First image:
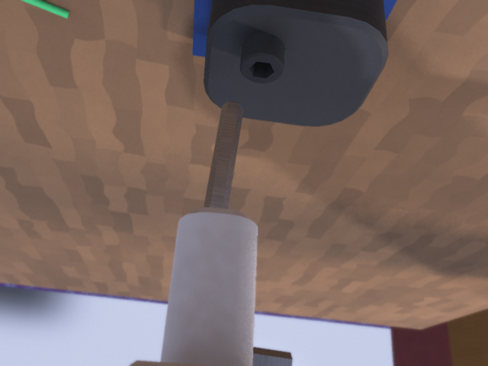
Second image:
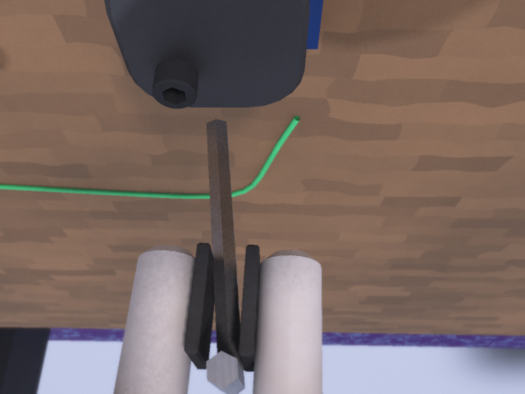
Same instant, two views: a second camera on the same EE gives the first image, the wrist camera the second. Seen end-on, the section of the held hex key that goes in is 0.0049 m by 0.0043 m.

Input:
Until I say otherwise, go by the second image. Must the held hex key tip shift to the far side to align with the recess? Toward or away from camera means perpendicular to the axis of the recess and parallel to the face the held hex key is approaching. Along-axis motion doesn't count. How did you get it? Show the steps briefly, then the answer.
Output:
The second image: leading end at [216, 124], recess at [174, 95]
The first image: leading end at [233, 106], recess at [261, 70]
Let g be the gap along the axis, d the offset away from the second image's camera, and s the offset to the right in the second image
s ≈ 9.5 mm
In the second image it looks 4.6 mm out along the axis: 0.78 g + 0.63 d - 0.04 s = 4.6
In the first image it looks -5.8 mm across the axis (right is positive): -0.96 d - 0.3 s = -5.8
Solving: g = 3.9 mm, d = 3.1 mm
Answer: no
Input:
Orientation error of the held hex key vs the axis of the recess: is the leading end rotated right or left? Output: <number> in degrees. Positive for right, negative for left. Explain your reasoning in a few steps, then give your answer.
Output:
Leading end at [216, 124]
50 mm back along its center line: [230, 366]
If it were straight, that would be at [200, 365]
The difference has a component of 30.8 px right
At about 5.85 px/mm, that's 30.8 / 5.85 = 5.3 mm
Its tail end leans asin(5.3 / 50) = 6° that way, so its leading end points left
Answer: -6
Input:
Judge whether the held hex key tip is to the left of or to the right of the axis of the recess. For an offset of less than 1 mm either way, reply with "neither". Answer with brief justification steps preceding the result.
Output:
Leading end at [216, 124], recess at [174, 95]
Gap along the axis ≈ 3.8 mm
Pushed straight in, it lands at [217, 110]
Its miss has a component of 44.6 px right
Scale that way ≈ 4.69 px/mm
Offset = 44.6 / 4.69 = 9.5 mm
Answer: right
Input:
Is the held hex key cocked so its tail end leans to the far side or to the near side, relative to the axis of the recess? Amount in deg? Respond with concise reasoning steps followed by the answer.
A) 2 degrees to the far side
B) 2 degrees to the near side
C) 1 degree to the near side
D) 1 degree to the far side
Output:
If it were straight, the held hex key would be seen about 54° from end-on
It's seen about 56° from end-on
Its tail end leans 56 - 54 = 2° to the far side, so its leading end points to the near side
Answer: A
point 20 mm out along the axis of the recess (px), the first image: [255, 150]
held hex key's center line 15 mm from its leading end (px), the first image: [222, 166]
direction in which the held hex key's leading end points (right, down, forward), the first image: [0.14, -0.92, 0.37]
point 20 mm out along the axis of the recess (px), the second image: [164, 177]
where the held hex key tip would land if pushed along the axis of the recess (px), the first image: [234, 92]
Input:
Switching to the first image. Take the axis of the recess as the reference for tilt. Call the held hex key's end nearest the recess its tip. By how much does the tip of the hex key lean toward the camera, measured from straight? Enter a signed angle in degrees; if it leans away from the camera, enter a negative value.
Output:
5°
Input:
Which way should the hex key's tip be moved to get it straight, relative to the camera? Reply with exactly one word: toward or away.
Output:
away
